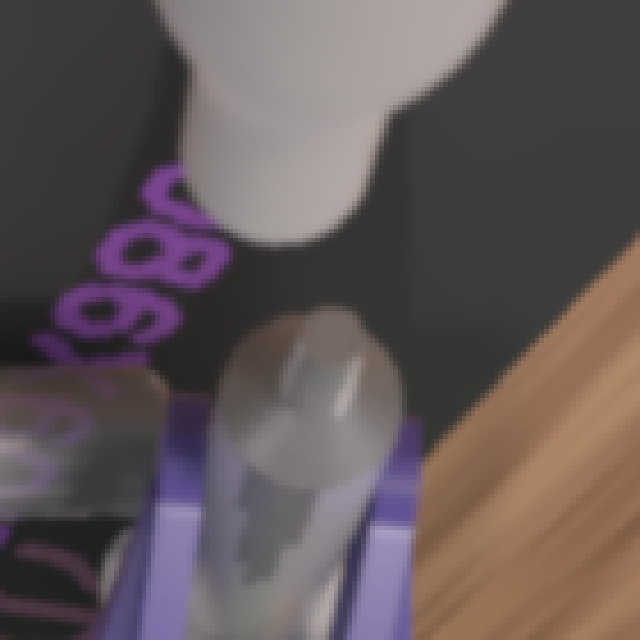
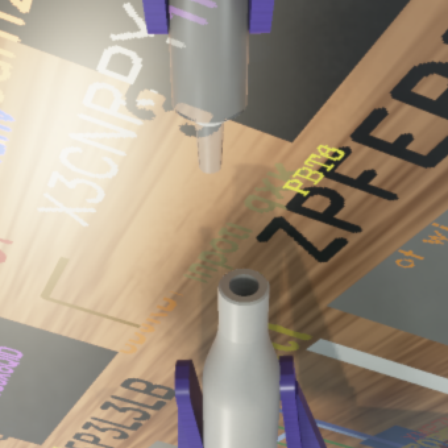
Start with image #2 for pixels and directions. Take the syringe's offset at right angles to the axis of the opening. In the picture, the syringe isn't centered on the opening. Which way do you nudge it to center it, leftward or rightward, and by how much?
Rightward, 5.7 mm
